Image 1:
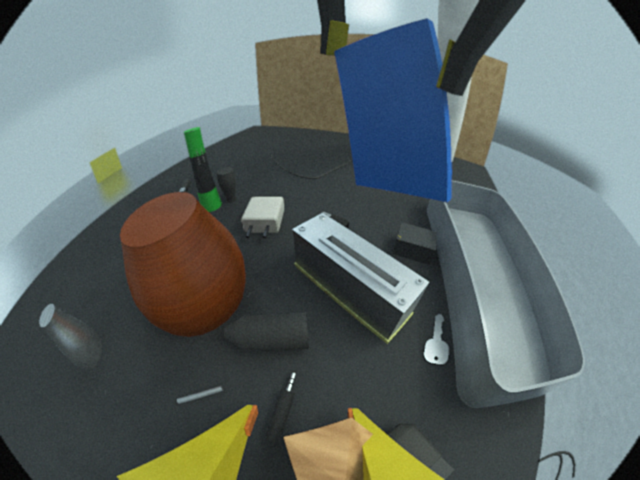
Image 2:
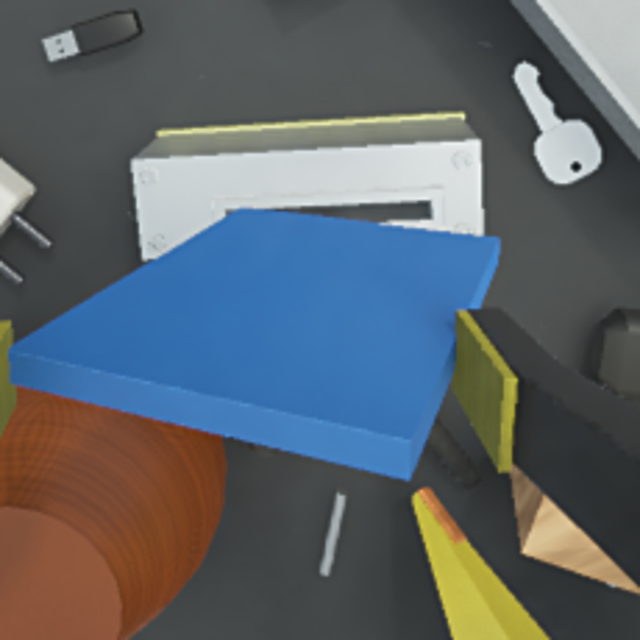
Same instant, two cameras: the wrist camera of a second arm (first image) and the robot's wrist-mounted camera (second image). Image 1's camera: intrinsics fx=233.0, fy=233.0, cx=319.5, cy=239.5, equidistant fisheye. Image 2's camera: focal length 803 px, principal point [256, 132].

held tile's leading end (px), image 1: [398, 190]
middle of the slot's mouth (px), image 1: [360, 258]
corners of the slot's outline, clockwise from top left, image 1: [325, 238], [331, 234], [399, 281], [394, 287]
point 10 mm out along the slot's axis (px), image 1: [362, 248]
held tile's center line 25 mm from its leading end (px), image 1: [395, 147]
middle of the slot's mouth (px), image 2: [327, 215]
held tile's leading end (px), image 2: [362, 232]
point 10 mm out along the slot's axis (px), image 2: [326, 225]
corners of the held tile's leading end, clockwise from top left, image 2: [241, 206], [499, 237], [498, 261], [241, 227]
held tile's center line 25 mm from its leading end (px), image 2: [328, 265]
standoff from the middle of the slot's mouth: 54.2 mm
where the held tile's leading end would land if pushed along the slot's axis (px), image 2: [358, 176]
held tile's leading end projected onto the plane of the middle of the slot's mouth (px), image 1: [382, 257]

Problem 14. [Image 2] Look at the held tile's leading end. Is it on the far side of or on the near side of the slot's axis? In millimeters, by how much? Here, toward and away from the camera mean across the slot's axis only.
12.8 mm to the near side

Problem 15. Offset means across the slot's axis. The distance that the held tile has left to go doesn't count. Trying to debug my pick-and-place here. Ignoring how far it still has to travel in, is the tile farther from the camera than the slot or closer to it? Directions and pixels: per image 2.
Closer

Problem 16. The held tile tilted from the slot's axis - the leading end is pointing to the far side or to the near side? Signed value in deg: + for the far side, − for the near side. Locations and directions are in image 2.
0.6

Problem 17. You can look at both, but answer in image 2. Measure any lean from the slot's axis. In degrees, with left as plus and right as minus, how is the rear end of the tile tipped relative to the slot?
+17.1°

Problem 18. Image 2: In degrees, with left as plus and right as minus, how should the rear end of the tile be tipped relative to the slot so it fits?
-17.1°

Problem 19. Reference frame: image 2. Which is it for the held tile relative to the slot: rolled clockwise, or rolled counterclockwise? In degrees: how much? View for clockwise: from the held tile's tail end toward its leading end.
4.5° clockwise

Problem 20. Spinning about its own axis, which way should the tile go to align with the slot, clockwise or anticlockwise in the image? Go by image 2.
It should go anticlockwise.
